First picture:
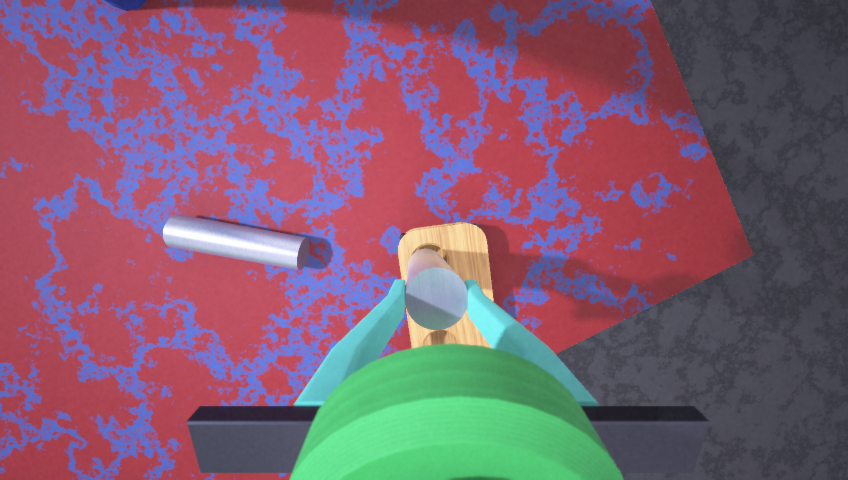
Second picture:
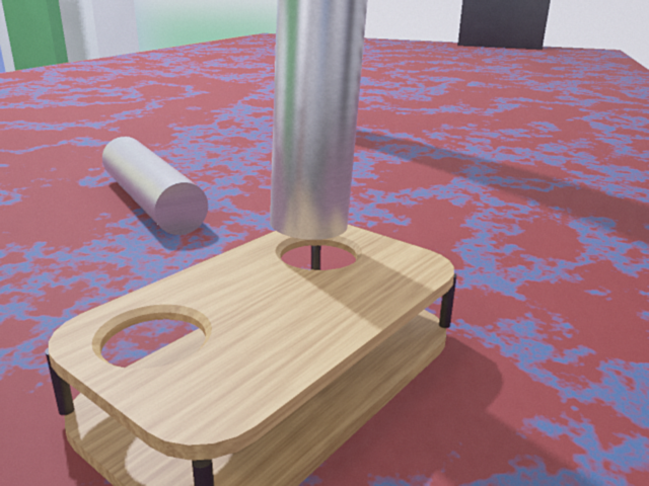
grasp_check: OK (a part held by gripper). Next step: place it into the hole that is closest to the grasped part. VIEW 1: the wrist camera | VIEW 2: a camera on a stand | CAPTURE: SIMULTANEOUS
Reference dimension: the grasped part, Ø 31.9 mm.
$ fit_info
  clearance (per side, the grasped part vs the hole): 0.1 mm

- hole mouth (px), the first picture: (429, 262)
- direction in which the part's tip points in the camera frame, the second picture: [-0.07, 0.92, 0.40]
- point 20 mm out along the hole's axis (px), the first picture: (430, 266)
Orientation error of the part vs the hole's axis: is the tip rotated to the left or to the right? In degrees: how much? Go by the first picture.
left, 1°
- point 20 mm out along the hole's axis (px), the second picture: (319, 205)
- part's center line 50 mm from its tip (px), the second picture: (316, 100)
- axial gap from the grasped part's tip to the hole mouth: 11.2 mm
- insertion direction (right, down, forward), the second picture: [-0.02, 0.91, 0.41]
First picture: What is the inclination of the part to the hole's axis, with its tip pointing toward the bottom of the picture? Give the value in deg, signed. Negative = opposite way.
+3
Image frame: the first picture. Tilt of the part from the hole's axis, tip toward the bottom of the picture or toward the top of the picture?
down
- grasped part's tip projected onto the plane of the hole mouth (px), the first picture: (425, 264)
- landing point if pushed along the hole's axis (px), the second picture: (308, 248)
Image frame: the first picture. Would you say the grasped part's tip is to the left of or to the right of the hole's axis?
left
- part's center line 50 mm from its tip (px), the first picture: (429, 276)
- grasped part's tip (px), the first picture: (425, 266)
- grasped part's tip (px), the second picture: (308, 224)
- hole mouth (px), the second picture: (318, 250)
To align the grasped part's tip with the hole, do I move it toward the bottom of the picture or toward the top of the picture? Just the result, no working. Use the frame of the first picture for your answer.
up
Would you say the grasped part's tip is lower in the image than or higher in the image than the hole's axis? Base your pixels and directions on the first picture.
lower
